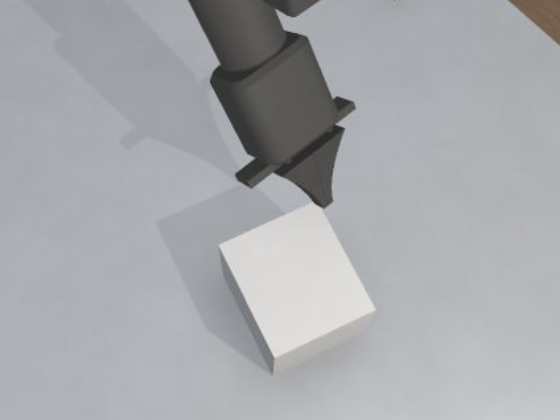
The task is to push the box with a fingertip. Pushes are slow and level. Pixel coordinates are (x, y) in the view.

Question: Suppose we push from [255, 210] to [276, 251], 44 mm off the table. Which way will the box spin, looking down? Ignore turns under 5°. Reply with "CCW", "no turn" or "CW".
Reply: no turn
